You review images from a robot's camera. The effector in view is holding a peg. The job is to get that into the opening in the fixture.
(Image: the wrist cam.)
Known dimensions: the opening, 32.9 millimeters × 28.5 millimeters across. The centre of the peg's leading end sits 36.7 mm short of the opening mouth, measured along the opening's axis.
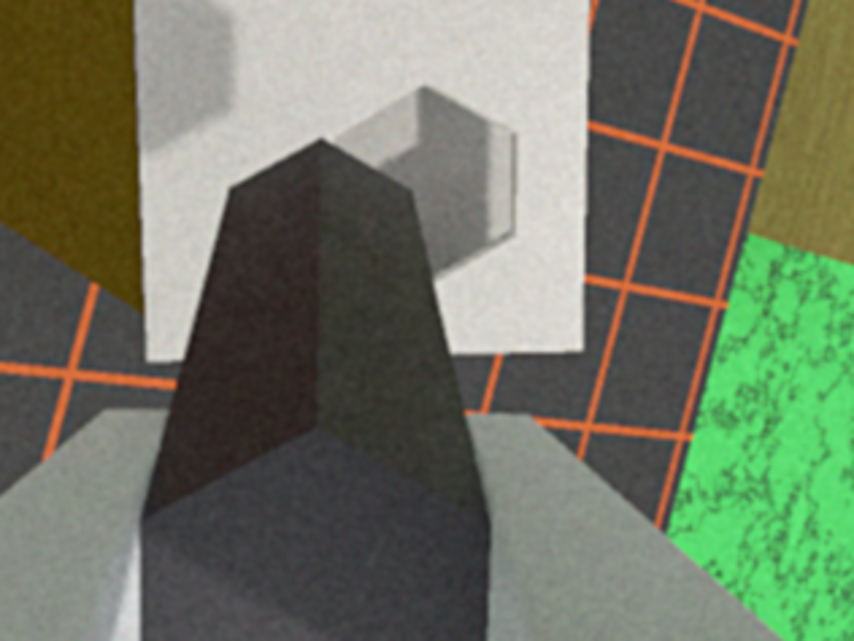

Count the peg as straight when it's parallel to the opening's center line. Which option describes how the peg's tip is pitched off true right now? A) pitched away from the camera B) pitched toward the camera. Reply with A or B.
A
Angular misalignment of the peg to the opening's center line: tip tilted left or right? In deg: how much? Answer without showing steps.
1° right
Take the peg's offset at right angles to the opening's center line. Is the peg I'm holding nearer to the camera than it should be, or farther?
It's nearer than it should be.
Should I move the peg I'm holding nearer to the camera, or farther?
I should move it farther.
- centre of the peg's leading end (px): [319, 240]
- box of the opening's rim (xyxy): [334, 91, 512, 278]
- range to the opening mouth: 23.0 cm
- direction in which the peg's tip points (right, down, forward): [-0.01, -0.15, 0.99]
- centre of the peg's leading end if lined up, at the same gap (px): [449, 260]
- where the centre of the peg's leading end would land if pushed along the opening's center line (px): [314, 168]
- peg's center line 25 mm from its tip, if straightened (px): [324, 306]
